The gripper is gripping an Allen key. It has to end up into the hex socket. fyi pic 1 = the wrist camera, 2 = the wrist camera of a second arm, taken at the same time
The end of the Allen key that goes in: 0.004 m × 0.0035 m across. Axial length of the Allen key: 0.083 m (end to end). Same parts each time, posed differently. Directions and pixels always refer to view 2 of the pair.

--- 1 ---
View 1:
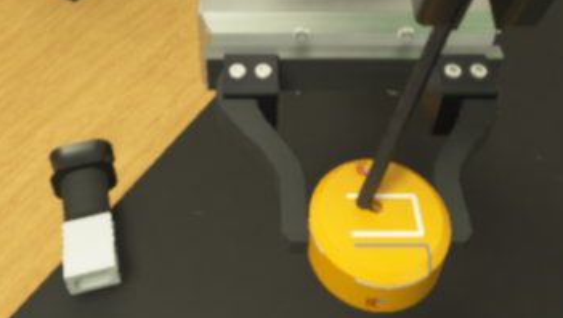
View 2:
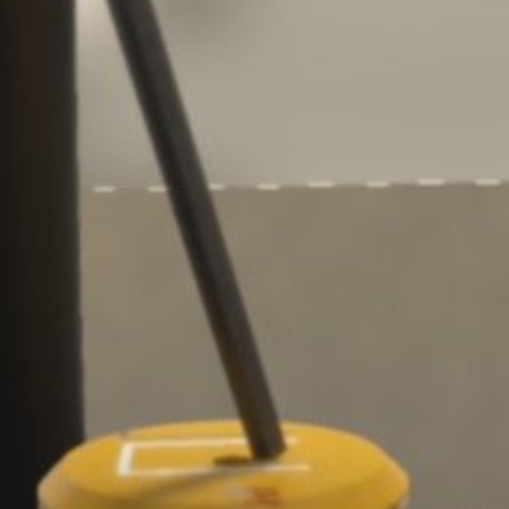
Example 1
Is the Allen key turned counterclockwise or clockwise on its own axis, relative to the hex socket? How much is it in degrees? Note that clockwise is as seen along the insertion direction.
0°
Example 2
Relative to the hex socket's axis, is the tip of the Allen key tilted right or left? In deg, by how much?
Right, 14°
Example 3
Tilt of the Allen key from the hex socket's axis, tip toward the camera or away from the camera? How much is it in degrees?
Away, 14°
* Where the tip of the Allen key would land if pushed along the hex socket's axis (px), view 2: [269, 459]

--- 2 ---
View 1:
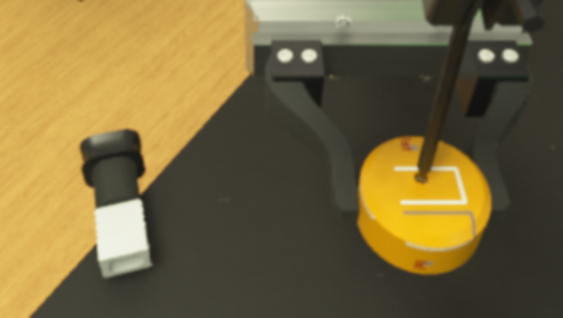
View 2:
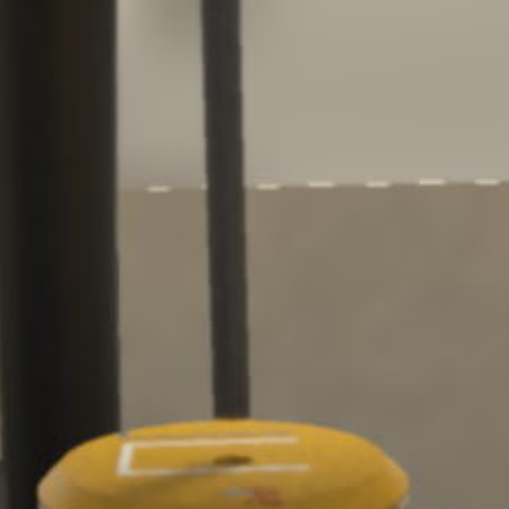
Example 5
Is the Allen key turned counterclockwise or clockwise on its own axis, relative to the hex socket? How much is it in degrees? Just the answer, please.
0°
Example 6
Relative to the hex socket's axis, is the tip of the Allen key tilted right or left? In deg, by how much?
0°
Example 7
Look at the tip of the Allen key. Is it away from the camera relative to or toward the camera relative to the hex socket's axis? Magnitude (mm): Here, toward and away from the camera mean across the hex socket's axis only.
0.0 mm
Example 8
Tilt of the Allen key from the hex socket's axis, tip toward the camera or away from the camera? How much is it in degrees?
0°
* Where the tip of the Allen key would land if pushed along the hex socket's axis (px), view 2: [232, 460]

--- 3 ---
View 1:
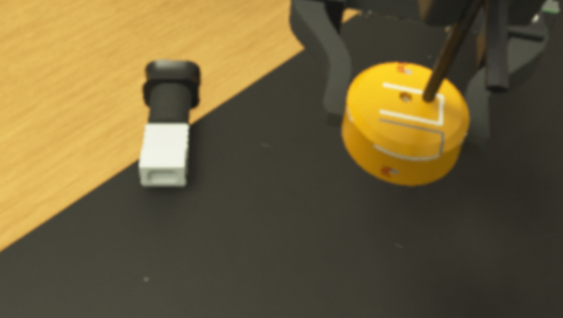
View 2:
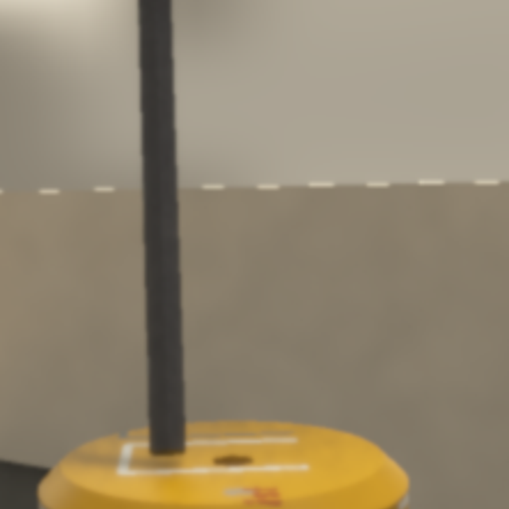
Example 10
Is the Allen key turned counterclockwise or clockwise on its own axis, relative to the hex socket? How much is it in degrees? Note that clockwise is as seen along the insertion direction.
Counterclockwise, 4°
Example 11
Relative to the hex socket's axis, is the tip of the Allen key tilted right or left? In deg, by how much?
0°
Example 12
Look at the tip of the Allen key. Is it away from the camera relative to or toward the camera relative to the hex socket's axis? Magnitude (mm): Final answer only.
Toward, 0.5 mm
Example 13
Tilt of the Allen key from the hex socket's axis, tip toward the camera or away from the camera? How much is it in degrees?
Toward, 21°
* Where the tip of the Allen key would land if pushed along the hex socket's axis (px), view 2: [168, 464]

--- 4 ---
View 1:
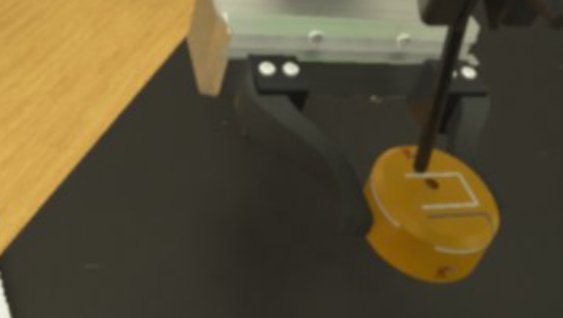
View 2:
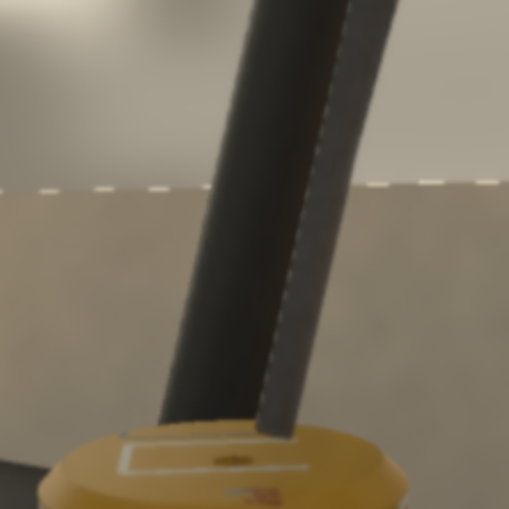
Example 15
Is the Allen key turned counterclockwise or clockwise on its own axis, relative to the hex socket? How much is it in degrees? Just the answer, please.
Clockwise, 1°
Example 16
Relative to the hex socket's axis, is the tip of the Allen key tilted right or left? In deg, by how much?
Left, 14°
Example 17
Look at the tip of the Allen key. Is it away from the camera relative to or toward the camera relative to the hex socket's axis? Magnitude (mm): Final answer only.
Toward, 2.5 mm
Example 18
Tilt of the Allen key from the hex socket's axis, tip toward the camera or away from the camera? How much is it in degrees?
Toward, 6°
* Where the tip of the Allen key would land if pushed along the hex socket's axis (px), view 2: [273, 466]
